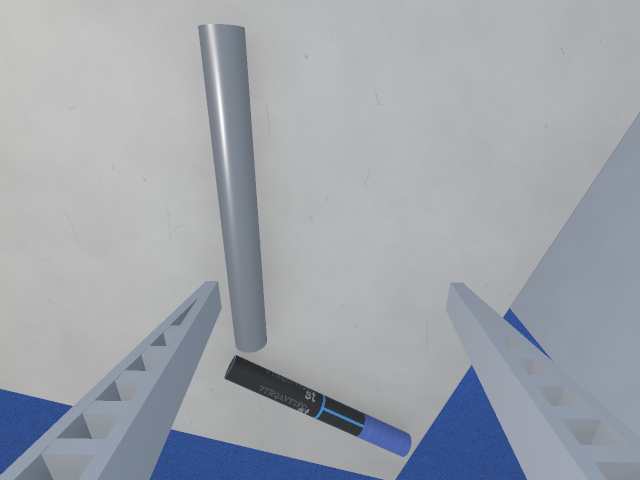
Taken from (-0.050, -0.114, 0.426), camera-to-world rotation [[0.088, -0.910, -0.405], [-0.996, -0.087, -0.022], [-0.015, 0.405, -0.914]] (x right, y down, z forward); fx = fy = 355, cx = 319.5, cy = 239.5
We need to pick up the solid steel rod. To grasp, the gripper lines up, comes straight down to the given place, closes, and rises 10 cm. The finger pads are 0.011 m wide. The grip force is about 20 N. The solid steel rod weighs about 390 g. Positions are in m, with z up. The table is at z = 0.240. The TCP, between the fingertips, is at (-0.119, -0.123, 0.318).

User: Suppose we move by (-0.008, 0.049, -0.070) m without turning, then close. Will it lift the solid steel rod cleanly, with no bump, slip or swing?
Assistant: Yes

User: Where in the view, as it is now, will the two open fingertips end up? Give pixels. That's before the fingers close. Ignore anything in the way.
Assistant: (165, 229) and (314, 229)

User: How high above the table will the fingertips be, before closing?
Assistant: 0.008 m
